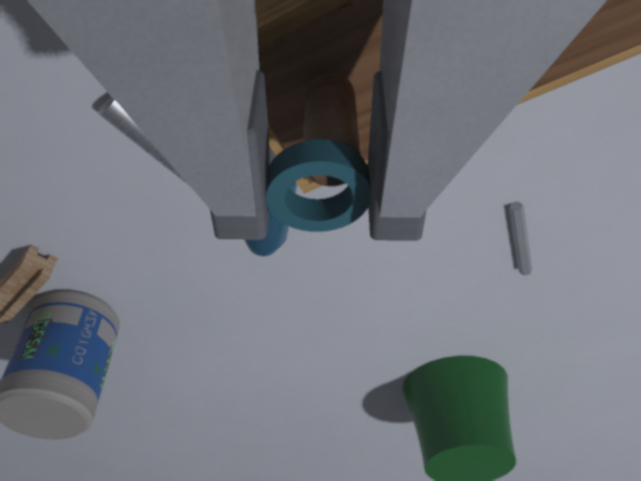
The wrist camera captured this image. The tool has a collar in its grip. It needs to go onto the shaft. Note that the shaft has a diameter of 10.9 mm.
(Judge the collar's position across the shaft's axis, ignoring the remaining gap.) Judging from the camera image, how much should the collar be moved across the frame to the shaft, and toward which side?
2.7 mm toward the right
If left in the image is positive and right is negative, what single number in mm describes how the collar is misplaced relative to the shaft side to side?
+2.7 mm
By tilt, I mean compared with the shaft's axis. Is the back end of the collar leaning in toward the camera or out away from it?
away
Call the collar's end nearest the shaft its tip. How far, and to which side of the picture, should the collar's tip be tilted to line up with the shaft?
2° to the right
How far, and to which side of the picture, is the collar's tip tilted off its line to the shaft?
2° to the left
